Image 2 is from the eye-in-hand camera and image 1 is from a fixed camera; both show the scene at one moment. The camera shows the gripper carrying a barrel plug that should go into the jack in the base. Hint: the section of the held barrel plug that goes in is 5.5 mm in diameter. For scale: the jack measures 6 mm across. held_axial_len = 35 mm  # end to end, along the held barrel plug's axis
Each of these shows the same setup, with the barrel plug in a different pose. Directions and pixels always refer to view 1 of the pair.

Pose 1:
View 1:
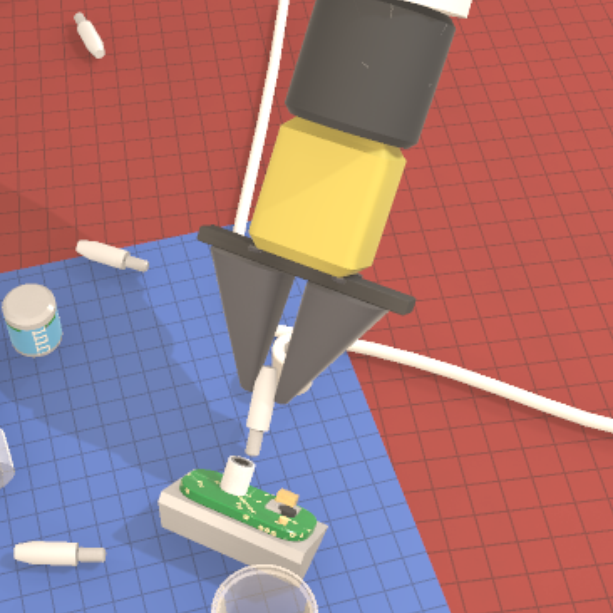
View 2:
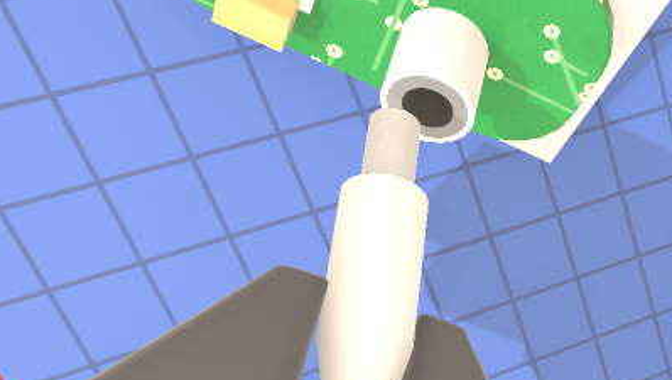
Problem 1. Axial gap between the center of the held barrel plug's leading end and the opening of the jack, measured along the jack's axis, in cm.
0.4 cm

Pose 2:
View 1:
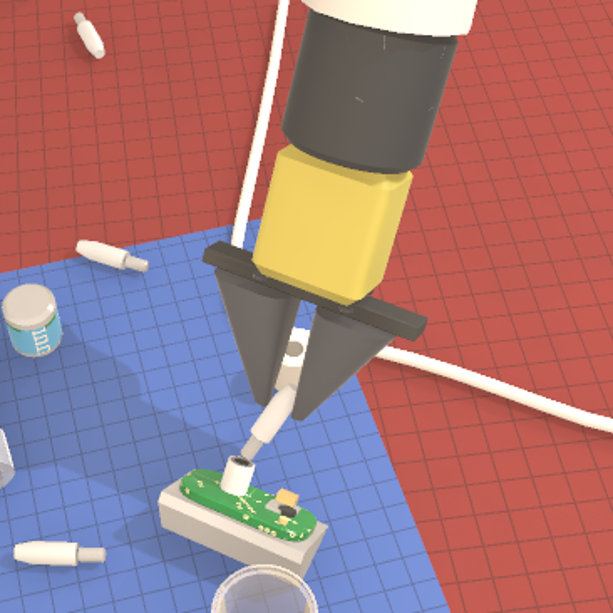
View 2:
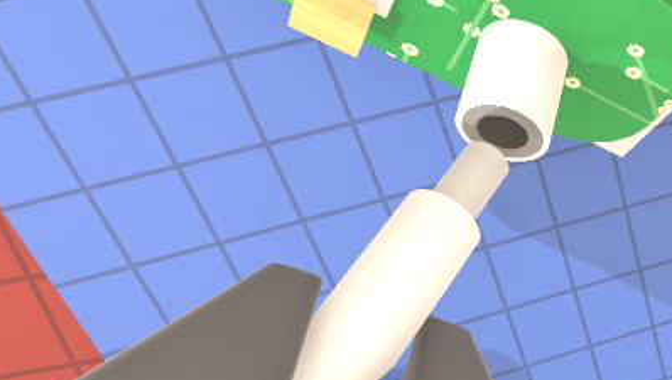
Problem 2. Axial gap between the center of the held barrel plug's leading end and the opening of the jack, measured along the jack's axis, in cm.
0.1 cm

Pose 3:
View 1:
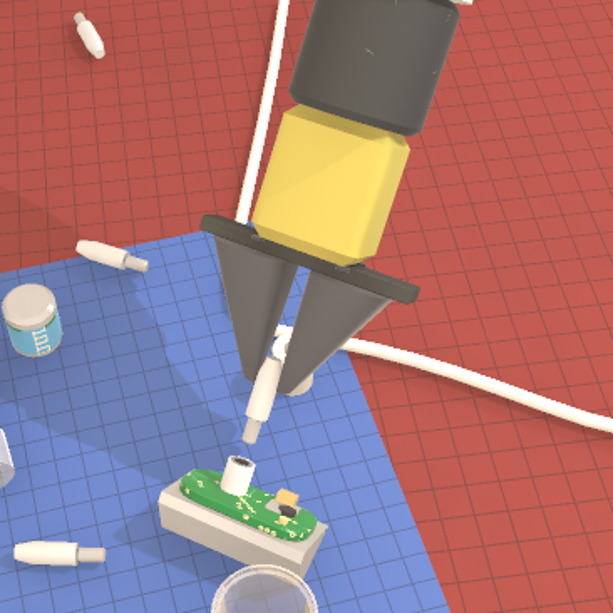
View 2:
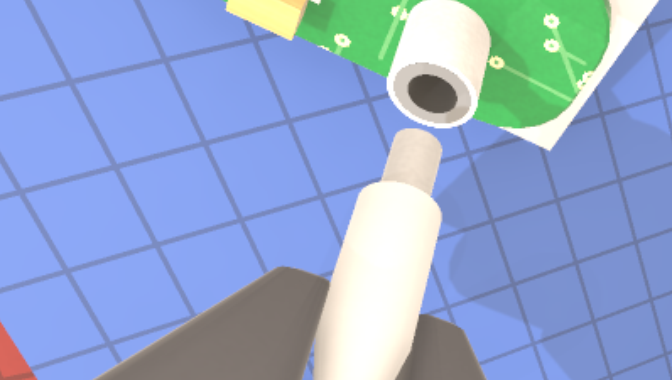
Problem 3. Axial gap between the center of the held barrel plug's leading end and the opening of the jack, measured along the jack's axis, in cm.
0.8 cm

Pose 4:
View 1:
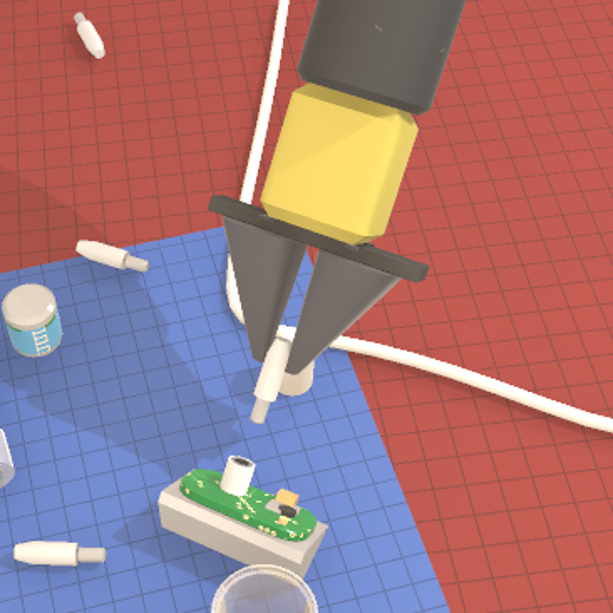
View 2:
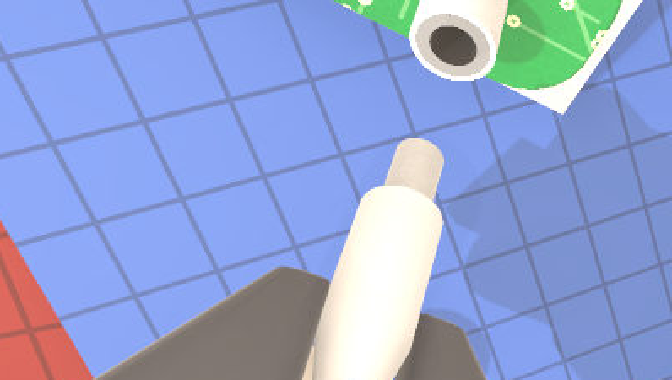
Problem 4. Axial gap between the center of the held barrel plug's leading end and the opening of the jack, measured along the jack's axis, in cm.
1.6 cm

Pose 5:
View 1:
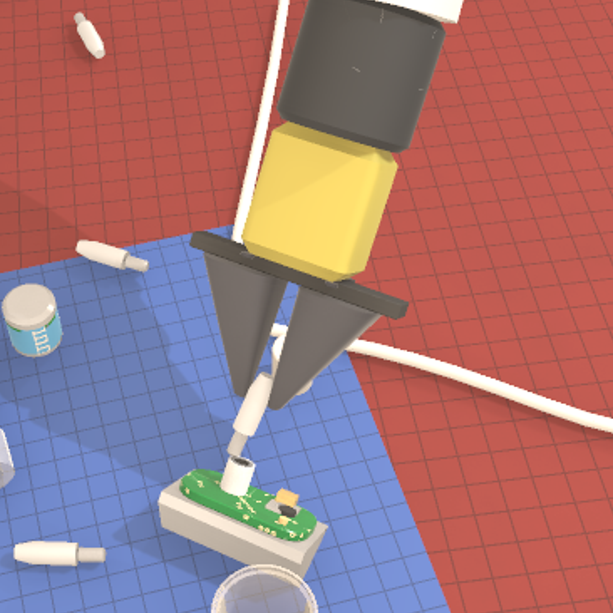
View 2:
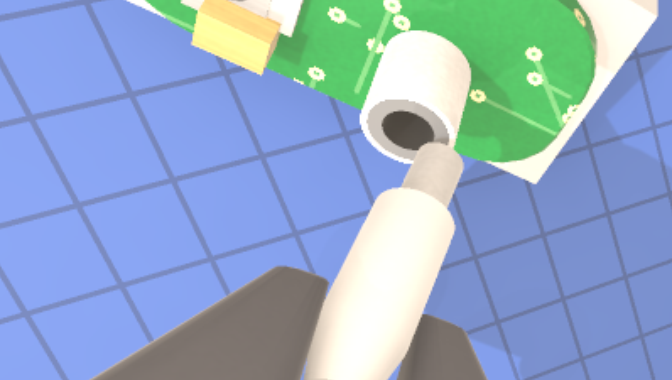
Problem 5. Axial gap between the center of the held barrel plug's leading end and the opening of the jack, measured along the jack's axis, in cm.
0.1 cm

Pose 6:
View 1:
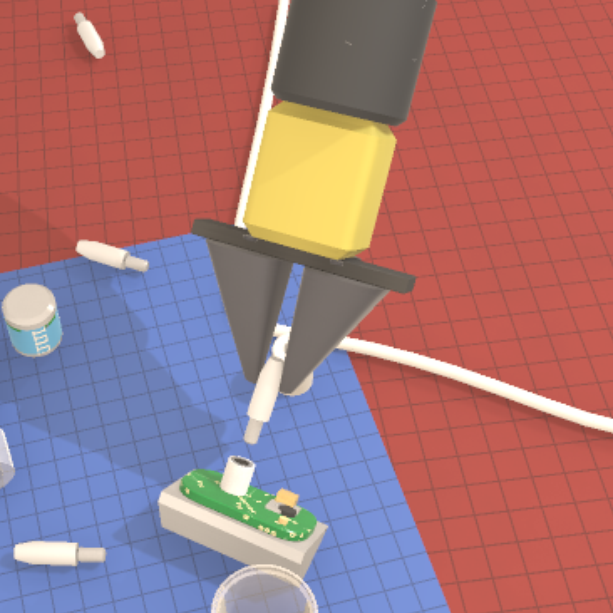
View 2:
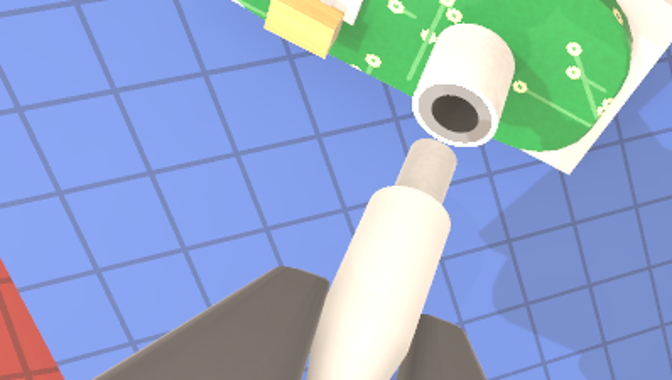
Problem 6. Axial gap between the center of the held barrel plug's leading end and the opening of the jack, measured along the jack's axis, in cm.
0.9 cm
